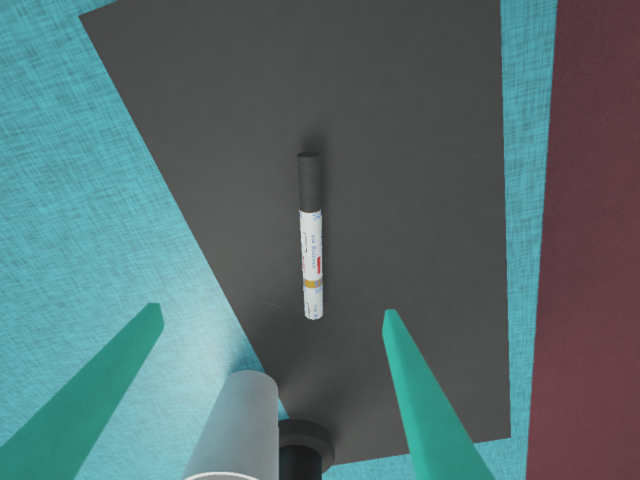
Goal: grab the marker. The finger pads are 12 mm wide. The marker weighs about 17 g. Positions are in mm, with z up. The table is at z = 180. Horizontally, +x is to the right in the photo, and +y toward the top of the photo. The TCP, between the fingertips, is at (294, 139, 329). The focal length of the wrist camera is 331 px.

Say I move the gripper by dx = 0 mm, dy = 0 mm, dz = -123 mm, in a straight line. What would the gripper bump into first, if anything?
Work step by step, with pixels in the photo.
Path of the gripper's tip: (273, 317) to (296, 192)
Height above the table: 149 mm to 27 mm
Nothing is in the way.
Answer: Nothing

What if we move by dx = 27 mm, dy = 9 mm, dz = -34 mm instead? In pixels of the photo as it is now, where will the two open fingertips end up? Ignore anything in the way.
(257, 242) and (437, 248)

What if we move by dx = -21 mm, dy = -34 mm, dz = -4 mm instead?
(132, 374) and (321, 379)

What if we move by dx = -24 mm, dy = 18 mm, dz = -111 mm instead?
(193, 168) and (316, 172)

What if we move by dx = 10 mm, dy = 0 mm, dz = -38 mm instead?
(222, 256) and (393, 261)

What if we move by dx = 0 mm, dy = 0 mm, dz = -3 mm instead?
(165, 309) and (382, 315)

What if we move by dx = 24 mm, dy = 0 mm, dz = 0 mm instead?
(232, 314) and (453, 320)

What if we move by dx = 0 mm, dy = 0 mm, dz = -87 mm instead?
(227, 211) and (358, 215)

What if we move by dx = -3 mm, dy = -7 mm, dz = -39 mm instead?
(195, 267) and (361, 272)
